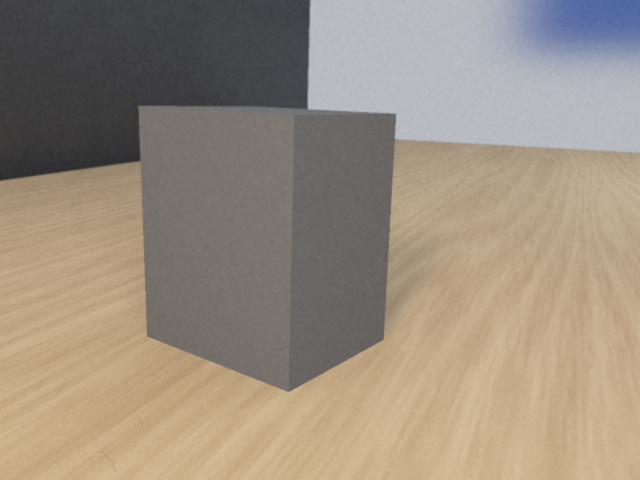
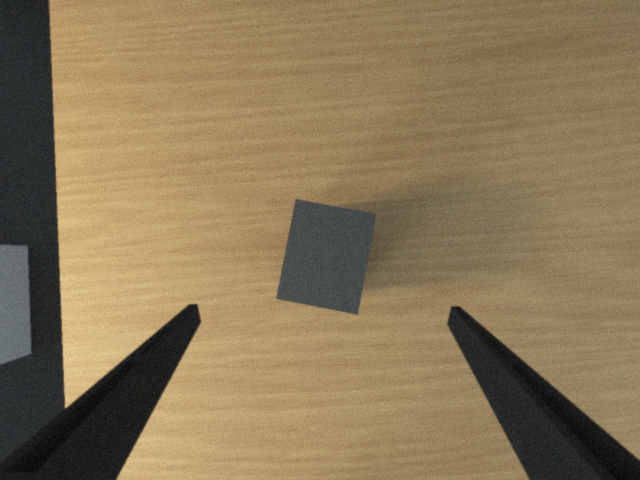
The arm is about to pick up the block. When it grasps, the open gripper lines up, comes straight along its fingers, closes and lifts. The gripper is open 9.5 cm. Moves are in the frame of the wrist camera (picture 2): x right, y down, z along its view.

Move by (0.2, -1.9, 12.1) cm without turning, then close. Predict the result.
It's held firmly, and lifts cleanly.
